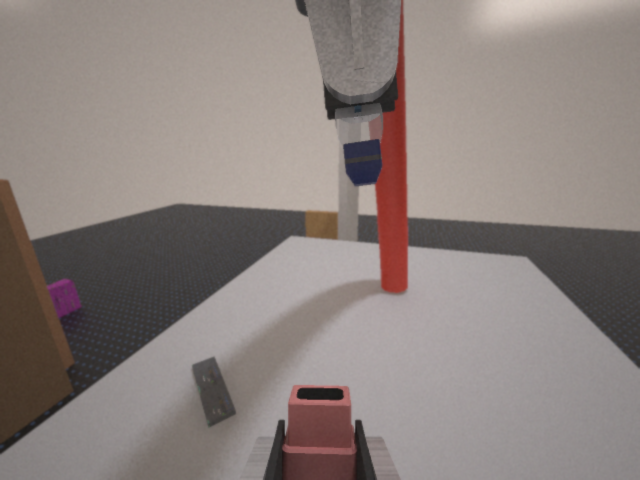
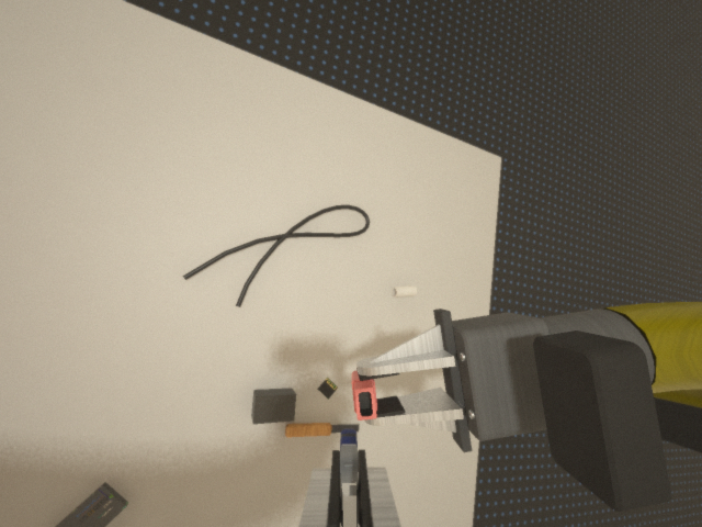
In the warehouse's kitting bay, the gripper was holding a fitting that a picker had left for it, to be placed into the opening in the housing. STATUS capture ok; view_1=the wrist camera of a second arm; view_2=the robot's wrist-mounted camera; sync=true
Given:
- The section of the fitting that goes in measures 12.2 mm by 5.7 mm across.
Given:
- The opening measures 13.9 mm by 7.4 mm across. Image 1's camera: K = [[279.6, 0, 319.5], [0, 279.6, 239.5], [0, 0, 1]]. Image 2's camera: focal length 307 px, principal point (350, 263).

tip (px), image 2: (348, 438)
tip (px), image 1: (365, 184)

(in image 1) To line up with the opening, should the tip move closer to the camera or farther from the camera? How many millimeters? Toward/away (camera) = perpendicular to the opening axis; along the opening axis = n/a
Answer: closer, 8.6 mm
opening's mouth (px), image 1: (320, 393)
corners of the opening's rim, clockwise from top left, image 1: (298, 387), (343, 388), (344, 400), (295, 399)
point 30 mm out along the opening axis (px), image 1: (320, 292)
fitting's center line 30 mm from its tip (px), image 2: (349, 507)
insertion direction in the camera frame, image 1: [0.00, 1.00, -0.05]
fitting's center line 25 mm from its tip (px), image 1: (357, 112)

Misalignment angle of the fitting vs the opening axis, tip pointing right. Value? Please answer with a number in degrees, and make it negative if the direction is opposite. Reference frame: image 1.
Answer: 6

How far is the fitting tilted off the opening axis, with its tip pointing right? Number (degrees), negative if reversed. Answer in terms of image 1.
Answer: 6
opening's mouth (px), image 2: (365, 404)
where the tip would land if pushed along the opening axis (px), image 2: (349, 379)
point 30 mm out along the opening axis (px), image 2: (368, 429)
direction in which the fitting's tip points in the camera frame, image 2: [-0.02, -0.05, 1.00]
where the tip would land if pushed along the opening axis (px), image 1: (366, 382)
